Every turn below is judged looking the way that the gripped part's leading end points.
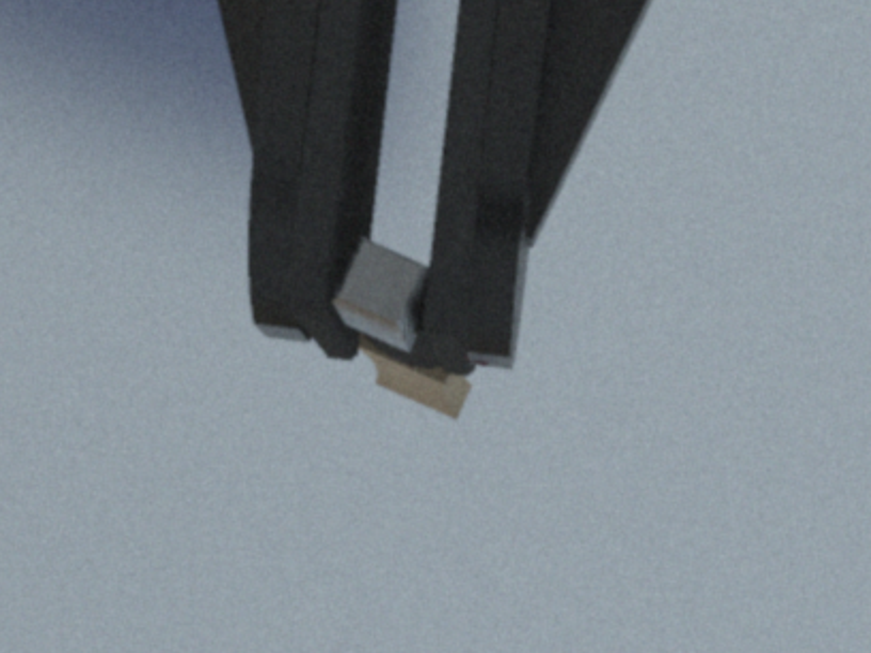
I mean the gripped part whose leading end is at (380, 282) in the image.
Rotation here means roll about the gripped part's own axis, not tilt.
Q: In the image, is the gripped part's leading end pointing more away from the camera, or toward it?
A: toward

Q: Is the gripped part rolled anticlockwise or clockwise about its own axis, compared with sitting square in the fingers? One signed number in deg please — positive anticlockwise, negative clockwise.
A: 17

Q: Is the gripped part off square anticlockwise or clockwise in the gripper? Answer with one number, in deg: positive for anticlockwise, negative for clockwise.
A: 17
